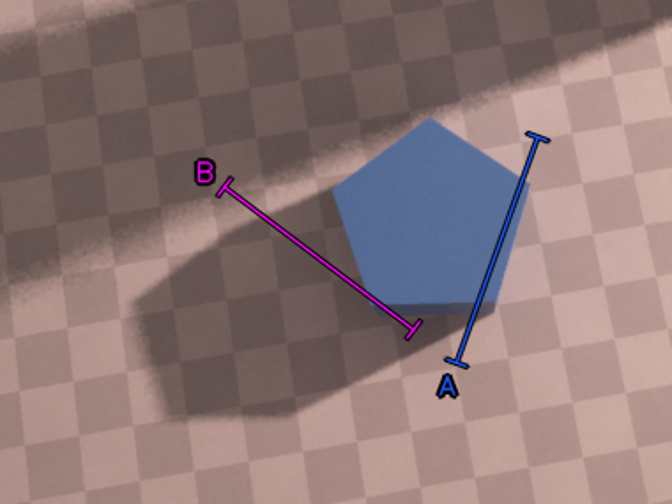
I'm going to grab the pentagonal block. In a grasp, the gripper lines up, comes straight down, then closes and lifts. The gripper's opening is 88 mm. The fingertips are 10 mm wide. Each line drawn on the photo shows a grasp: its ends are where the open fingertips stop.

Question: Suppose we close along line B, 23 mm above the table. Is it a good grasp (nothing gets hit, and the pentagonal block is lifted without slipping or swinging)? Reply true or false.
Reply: false
